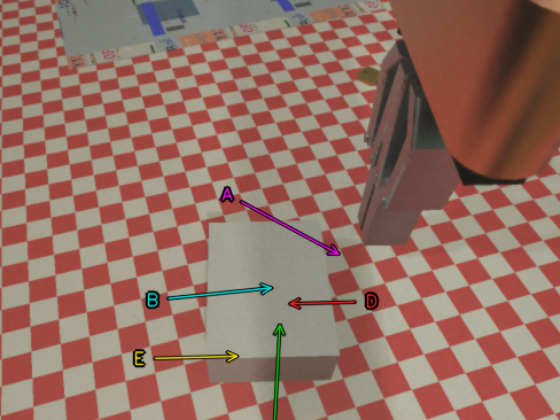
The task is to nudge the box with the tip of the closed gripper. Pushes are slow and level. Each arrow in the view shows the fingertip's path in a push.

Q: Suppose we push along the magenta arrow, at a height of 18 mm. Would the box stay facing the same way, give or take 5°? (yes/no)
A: no
